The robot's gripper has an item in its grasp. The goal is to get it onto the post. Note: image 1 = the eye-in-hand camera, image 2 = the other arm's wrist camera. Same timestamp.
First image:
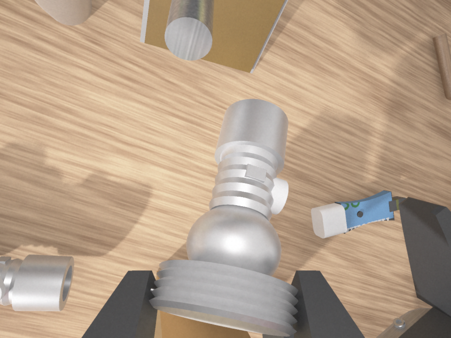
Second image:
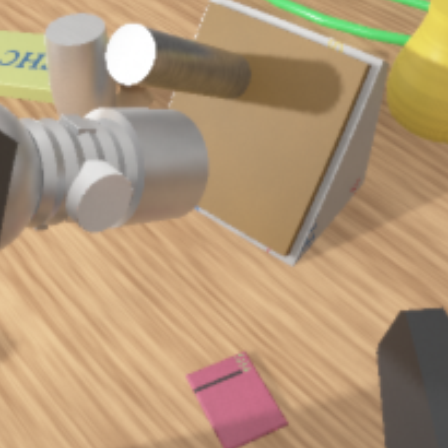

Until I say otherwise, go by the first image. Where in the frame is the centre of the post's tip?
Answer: (188, 40)
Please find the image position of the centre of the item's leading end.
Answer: (255, 121)
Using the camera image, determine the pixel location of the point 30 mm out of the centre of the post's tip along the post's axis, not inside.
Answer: (180, 104)
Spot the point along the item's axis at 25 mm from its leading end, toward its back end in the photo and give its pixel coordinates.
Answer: (245, 178)
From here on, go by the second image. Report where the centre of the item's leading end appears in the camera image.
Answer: (168, 164)
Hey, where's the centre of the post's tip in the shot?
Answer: (129, 53)
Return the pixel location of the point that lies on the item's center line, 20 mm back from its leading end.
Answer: (97, 168)
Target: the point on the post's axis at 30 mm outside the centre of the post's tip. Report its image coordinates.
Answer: (47, 36)
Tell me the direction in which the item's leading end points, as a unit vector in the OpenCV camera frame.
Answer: [0.69, 0.01, 0.72]
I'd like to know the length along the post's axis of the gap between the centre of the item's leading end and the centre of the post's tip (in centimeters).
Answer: 1.23
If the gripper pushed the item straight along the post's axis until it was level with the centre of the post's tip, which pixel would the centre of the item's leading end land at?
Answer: (197, 163)
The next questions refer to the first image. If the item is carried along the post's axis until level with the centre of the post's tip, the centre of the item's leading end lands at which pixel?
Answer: (254, 98)
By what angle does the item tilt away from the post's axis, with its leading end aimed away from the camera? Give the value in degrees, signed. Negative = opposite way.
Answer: -4
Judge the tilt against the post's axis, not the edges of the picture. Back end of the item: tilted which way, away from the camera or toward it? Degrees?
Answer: Away from the camera, 4°
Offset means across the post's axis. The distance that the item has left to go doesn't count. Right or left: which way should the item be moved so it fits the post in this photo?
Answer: left
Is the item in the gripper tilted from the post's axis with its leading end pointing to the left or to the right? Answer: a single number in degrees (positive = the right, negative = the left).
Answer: +10
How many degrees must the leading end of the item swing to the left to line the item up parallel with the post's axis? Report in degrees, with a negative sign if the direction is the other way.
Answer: +10
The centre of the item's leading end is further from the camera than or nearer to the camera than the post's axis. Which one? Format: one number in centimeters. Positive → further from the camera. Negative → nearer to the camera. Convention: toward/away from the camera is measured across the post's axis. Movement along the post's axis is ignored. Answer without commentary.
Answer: +2.51
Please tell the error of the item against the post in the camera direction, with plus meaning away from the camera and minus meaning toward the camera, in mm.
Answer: +25.1 mm
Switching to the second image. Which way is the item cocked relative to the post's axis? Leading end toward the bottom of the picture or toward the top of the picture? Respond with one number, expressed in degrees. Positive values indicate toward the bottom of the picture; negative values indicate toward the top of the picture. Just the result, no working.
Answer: -4
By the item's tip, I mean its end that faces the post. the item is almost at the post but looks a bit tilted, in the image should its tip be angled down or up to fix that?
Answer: its tip should be angled down.
